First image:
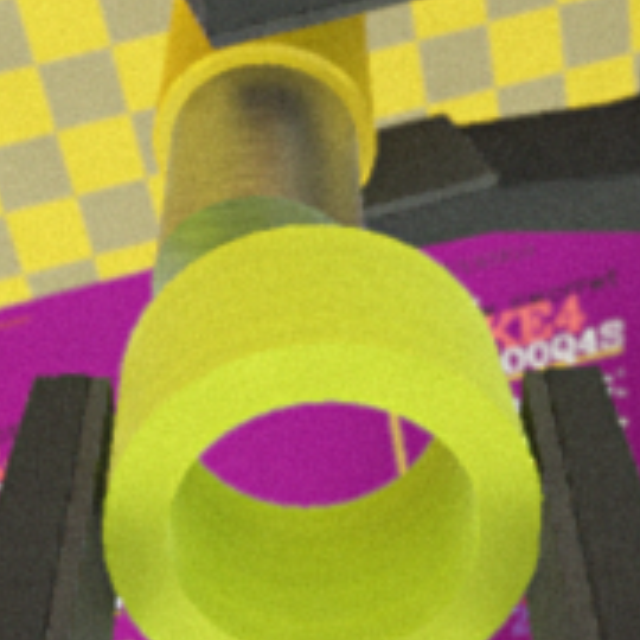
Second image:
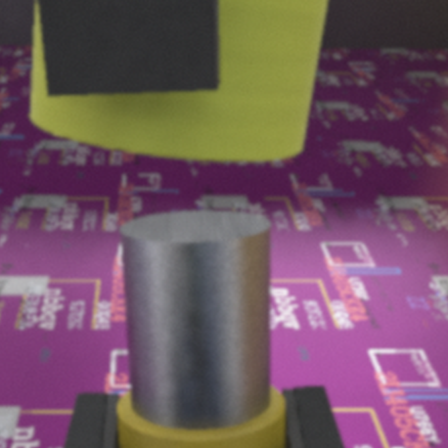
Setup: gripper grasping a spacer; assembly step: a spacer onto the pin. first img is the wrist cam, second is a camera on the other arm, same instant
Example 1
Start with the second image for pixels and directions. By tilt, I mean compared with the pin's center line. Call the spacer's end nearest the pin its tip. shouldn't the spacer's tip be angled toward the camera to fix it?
yes
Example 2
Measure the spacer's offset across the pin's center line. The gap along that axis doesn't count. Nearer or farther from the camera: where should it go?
farther
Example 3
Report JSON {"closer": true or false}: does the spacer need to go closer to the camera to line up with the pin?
{"closer": false}
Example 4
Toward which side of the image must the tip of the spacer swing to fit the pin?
Right
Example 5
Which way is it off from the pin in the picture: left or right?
Left
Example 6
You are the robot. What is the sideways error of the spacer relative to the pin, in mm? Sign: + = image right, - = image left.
-3.2 mm
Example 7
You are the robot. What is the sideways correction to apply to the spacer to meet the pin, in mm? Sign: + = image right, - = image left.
+3.2 mm
